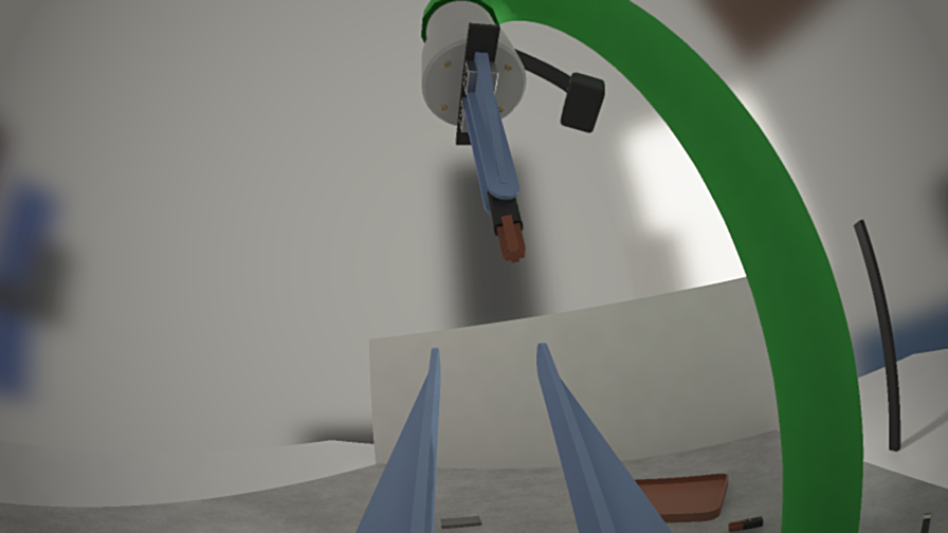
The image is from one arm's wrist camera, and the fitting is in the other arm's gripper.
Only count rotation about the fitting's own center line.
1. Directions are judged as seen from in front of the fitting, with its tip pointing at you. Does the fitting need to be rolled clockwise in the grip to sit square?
Yes

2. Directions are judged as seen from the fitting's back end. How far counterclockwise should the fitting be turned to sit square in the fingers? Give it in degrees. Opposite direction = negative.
+16

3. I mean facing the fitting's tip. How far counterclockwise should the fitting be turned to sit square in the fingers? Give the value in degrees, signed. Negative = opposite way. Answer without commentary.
-16

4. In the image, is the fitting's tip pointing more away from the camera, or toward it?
Toward
